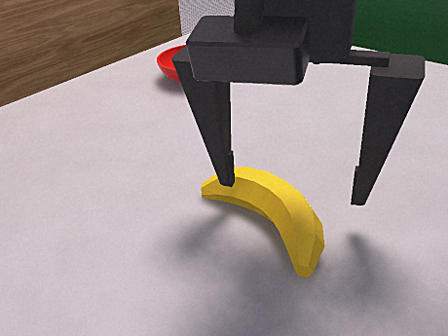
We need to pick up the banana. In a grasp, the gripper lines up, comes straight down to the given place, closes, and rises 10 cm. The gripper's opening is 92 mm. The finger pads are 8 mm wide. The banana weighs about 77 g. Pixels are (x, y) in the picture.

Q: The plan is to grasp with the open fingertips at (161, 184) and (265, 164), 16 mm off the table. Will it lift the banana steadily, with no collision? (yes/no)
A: no
